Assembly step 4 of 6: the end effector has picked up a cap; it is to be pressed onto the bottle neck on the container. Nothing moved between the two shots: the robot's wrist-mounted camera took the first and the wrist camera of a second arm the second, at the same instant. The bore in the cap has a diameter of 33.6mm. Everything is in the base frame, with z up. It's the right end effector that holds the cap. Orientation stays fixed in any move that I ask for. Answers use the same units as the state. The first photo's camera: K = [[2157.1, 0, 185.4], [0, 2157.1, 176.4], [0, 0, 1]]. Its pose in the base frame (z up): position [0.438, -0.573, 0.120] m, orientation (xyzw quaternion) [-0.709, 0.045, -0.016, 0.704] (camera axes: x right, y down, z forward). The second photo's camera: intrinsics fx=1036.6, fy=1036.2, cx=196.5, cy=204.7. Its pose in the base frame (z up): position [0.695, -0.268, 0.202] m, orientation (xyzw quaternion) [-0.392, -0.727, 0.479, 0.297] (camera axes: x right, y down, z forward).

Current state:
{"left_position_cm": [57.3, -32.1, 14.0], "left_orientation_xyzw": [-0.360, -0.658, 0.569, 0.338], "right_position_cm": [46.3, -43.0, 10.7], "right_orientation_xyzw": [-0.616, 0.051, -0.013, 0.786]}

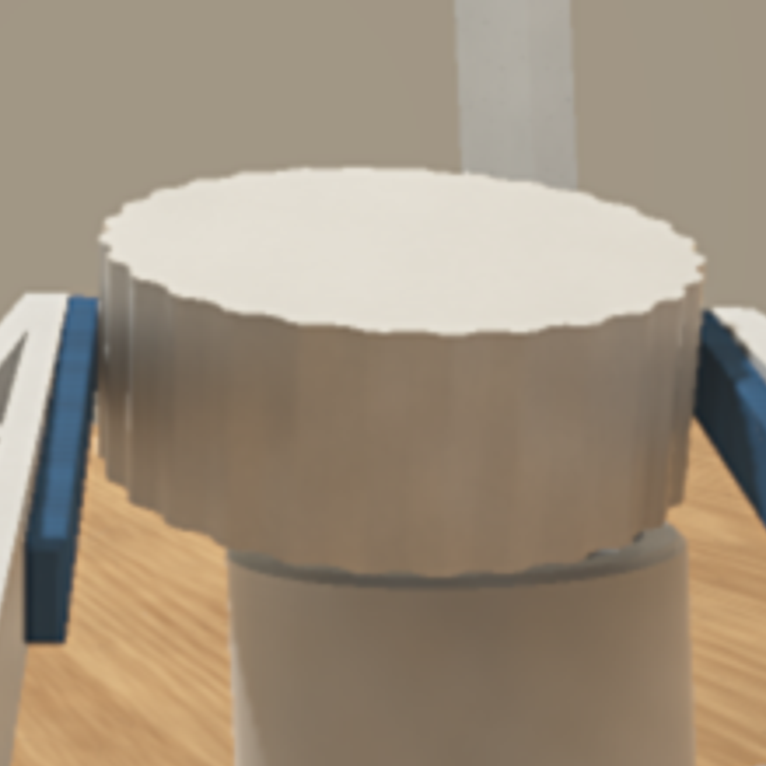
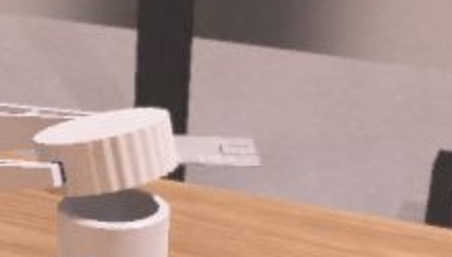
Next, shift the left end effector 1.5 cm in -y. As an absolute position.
[57.3, -33.6, 14.0]
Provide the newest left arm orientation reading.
[-0.360, -0.658, 0.569, 0.338]
